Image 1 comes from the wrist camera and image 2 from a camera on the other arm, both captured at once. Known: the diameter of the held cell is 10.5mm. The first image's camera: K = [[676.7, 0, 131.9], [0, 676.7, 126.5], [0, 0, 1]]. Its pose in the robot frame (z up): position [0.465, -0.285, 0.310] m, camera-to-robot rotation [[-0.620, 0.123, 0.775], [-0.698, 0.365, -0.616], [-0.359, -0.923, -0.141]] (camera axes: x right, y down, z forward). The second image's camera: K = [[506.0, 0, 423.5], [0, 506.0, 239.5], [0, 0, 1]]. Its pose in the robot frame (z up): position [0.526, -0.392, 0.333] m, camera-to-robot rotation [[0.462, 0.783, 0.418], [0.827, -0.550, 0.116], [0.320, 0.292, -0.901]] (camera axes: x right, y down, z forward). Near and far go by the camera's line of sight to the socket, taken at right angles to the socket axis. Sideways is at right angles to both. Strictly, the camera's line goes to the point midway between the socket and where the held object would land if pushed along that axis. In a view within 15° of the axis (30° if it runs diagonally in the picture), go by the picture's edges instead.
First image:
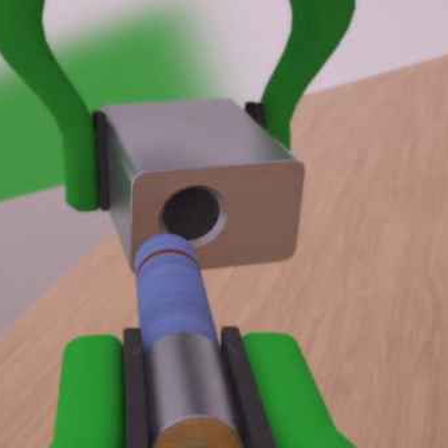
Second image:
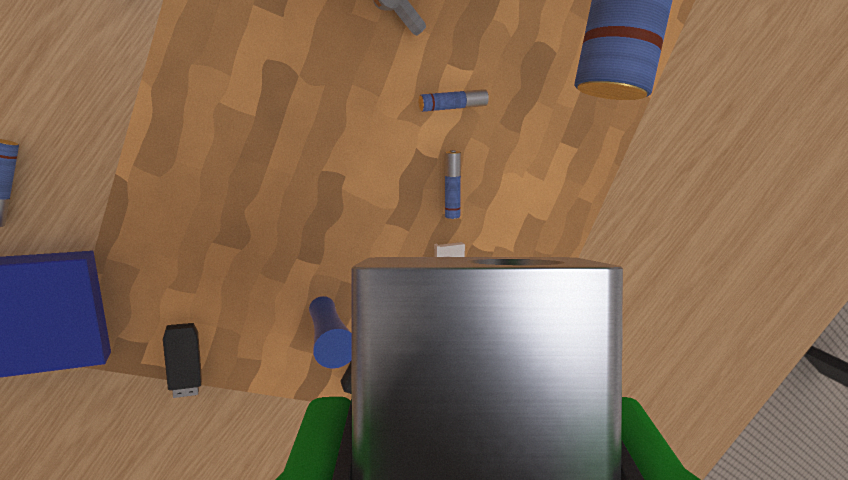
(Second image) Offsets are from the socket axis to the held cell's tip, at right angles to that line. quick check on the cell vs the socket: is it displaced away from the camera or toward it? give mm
toward the camera, 3 mm
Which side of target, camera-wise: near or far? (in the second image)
Near.
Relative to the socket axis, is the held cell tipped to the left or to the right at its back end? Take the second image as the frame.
right
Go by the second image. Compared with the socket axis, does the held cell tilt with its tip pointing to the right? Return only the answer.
no
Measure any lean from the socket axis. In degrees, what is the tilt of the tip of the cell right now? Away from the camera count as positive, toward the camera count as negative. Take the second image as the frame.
+2°
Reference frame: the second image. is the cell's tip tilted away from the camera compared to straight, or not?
yes
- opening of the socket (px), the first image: (193, 217)
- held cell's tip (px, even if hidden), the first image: (165, 261)
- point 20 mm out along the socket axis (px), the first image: (225, 270)
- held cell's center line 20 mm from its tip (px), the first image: (176, 329)
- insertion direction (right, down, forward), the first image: [-0.21, -0.35, 0.91]
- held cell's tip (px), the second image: (611, 91)
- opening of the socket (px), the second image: (515, 261)
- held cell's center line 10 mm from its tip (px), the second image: (627, 19)
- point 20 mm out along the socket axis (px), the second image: (515, 131)
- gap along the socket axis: 24 mm
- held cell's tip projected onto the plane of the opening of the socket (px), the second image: (609, 264)
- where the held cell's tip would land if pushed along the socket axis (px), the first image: (135, 196)
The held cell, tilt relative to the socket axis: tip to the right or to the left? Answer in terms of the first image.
right
